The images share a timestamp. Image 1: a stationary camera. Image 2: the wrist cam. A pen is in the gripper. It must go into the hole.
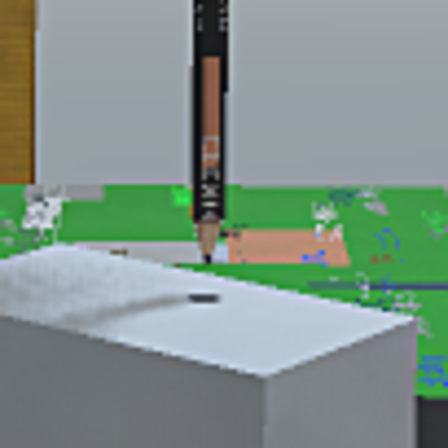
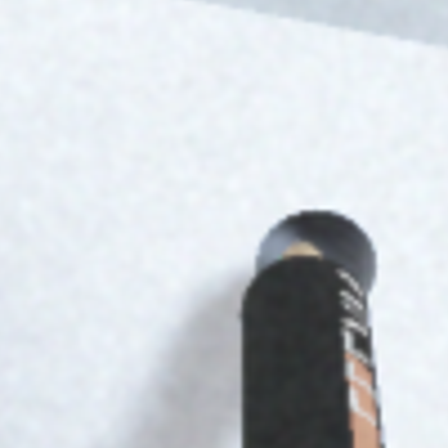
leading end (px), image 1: (207, 265)
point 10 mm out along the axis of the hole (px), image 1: (203, 254)

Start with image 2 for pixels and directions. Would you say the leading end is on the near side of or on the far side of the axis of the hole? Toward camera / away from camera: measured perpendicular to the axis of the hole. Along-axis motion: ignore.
near side
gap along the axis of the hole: 0.63 cm
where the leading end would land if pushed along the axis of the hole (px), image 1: (206, 293)
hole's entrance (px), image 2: (316, 266)
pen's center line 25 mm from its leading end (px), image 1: (208, 157)
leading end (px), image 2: (300, 242)
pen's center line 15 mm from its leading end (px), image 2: (306, 341)

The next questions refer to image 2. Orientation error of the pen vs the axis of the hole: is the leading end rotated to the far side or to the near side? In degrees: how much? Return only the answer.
0°
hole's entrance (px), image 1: (203, 298)
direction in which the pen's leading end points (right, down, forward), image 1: [-0.01, 1.00, 0.08]
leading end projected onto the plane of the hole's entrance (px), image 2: (298, 206)
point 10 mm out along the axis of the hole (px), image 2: (320, 328)

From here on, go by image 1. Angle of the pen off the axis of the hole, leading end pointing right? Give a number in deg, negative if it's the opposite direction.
0
